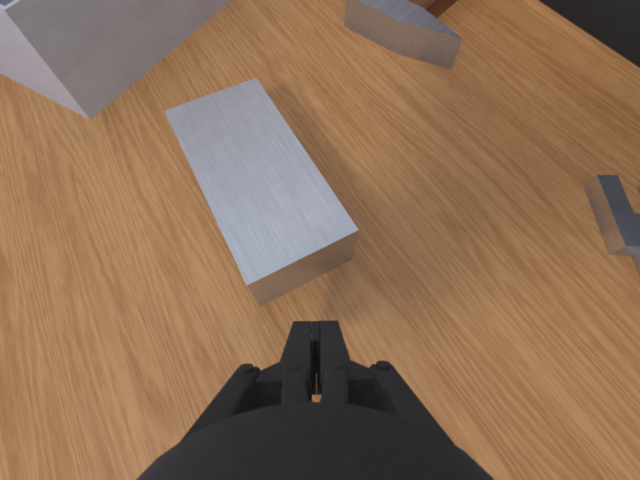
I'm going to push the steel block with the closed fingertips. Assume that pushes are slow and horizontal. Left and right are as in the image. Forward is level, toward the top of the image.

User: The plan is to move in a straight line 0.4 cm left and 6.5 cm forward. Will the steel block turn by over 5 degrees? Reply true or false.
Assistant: true
